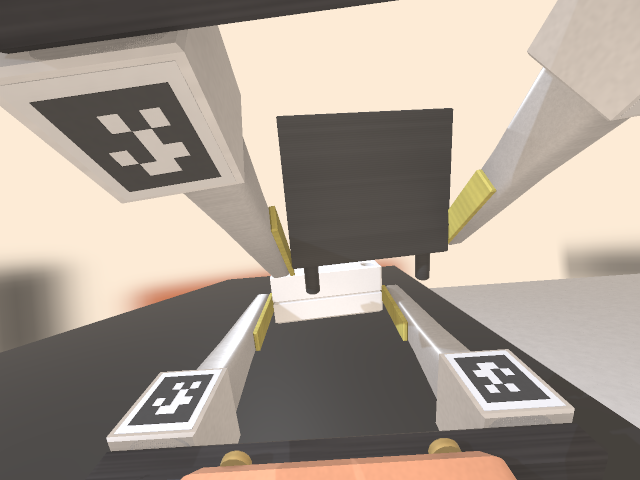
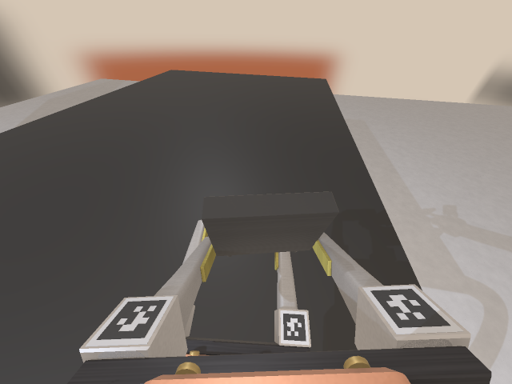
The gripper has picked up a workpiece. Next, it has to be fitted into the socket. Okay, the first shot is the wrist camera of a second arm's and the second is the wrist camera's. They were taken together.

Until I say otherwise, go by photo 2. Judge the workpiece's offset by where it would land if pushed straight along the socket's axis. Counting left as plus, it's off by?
-14.7 mm

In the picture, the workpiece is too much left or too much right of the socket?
Too much right

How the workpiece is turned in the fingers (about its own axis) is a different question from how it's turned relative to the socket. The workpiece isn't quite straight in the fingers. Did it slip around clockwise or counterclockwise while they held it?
It slipped around counterclockwise, 2 degrees.

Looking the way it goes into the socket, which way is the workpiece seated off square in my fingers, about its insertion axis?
Counterclockwise

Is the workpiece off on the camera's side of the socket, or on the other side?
the camera's side

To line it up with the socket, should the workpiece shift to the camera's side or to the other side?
the other side

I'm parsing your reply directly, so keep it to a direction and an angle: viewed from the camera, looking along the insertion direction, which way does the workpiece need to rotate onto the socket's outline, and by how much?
clockwise 2°

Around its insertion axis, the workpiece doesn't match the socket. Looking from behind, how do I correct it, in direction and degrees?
Clockwise by 2°

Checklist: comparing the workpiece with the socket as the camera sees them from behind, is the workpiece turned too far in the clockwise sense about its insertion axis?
No
